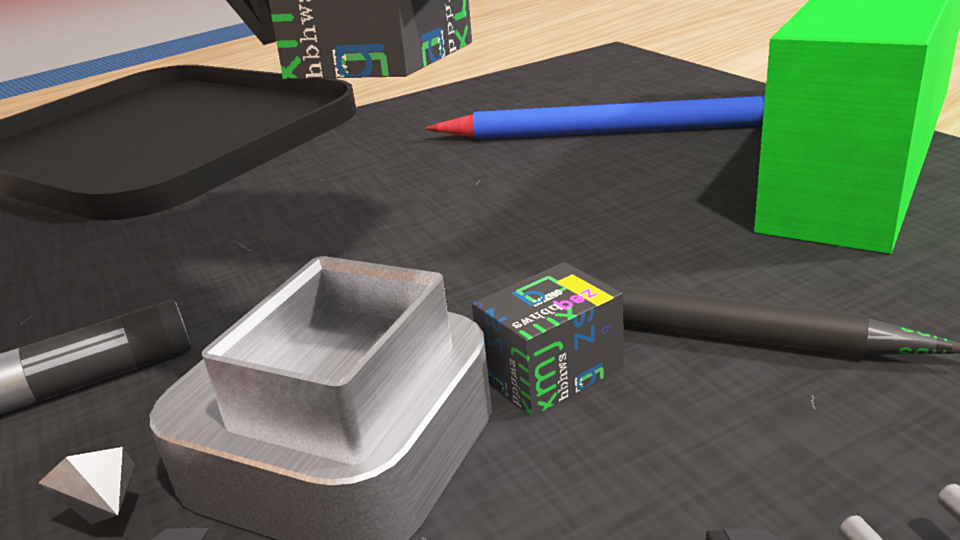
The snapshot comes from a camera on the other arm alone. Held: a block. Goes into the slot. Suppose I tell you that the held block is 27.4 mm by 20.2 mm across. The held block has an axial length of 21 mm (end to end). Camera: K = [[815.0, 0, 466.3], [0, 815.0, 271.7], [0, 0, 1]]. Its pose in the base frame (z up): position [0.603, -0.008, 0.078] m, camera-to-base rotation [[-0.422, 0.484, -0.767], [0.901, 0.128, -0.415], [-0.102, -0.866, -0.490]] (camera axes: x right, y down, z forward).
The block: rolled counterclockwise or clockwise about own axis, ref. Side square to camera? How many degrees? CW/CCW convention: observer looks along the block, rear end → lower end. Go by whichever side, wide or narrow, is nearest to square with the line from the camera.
clockwise, 27°

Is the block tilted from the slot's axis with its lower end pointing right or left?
left
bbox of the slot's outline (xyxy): [218, 262, 428, 375]

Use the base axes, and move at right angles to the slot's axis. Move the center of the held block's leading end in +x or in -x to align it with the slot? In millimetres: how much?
+x, 5 mm
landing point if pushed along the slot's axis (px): [422, 311]
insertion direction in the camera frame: [0.10, 0.87, 0.49]
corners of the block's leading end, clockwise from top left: [282, 79], [365, 47], [472, 43], [406, 77]
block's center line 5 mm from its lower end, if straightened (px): [378, 28]
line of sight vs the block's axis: 81°

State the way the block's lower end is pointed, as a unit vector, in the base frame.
[0.09, 0.03, -1.00]

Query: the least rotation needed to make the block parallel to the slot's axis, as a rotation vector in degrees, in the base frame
[-2, 5, 0]

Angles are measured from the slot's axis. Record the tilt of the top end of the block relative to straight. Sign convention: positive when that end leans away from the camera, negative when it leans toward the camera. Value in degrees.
5°

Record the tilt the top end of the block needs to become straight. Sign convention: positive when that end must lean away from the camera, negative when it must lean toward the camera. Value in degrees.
-5°

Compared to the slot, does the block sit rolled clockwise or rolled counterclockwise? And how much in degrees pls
counterclockwise, 6°
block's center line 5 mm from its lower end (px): [379, 27]

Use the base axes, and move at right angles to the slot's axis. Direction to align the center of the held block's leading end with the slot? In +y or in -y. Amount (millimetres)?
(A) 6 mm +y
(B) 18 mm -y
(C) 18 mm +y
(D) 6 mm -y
B

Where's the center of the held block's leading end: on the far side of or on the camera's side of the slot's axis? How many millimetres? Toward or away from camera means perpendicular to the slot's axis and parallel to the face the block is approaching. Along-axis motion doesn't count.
camera's side, 6 mm
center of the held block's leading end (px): [383, 60]
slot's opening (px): [328, 312]
